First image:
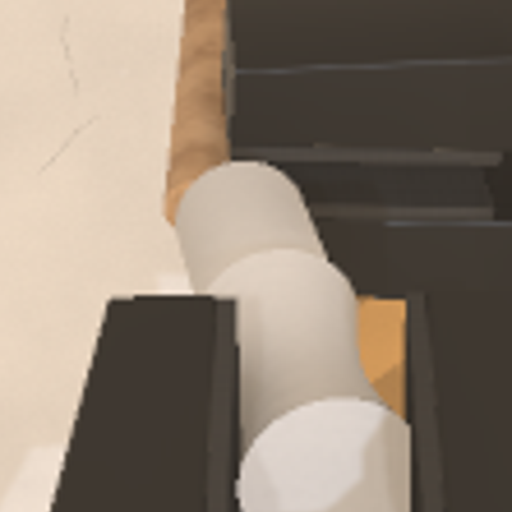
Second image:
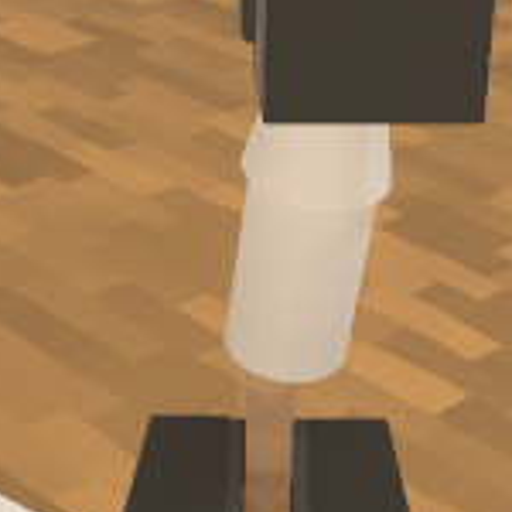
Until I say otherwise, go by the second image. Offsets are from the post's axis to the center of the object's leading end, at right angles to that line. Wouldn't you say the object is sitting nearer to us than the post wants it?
Yes

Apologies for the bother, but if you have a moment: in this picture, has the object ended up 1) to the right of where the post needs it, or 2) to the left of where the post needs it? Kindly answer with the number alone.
1

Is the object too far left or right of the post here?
right

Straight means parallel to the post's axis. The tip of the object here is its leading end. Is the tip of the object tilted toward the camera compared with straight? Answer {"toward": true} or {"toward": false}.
{"toward": false}

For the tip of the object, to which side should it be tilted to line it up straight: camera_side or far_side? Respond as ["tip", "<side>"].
["tip", "camera_side"]

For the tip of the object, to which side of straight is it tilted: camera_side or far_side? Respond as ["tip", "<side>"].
["tip", "far_side"]

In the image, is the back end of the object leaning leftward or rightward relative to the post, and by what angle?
Rightward, 7°

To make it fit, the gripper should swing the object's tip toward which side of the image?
Right
